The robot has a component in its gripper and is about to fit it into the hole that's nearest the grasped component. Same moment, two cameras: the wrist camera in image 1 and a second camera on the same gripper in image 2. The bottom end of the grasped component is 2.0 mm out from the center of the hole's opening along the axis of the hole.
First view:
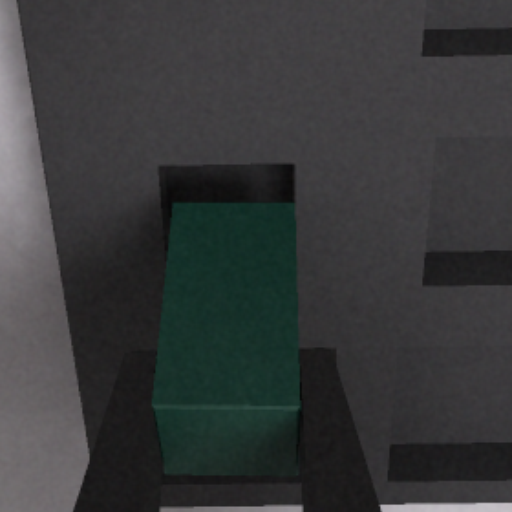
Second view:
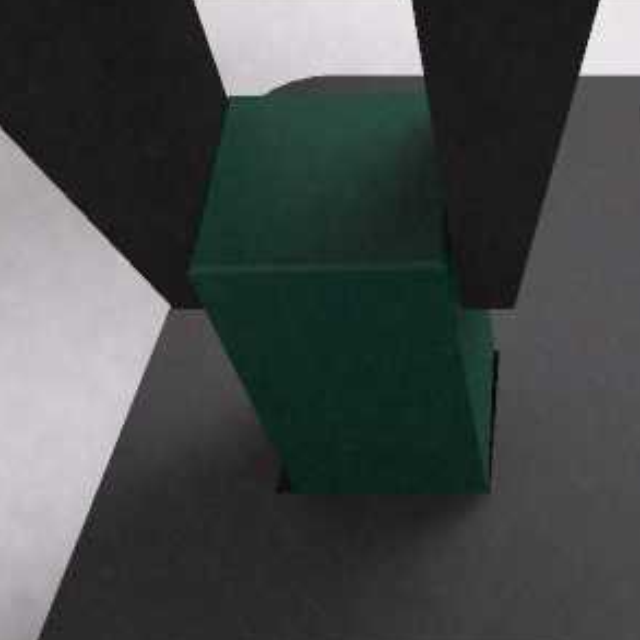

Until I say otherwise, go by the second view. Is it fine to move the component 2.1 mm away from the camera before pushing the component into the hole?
Not yet. Swing the component's back end 4.1° right and 11.6° away from the camera, pivoting on its tip. Then make that move, and guide it straight in.
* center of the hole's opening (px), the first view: (228, 219)
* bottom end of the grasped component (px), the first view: (236, 239)
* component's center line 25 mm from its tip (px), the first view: (229, 411)
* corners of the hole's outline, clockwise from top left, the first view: (157, 165), (295, 163), (294, 269), (166, 271)
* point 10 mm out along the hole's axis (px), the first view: (227, 268)
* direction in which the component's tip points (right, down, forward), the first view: [0.02, -0.66, 0.75]
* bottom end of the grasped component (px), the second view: (400, 416)
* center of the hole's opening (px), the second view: (394, 417)
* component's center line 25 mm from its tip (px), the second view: (341, 215)
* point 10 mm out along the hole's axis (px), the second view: (380, 332)
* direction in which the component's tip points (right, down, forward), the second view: [0.03, 0.52, 0.85]
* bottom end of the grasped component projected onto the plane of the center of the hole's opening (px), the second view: (402, 432)
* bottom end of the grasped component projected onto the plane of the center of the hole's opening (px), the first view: (236, 230)
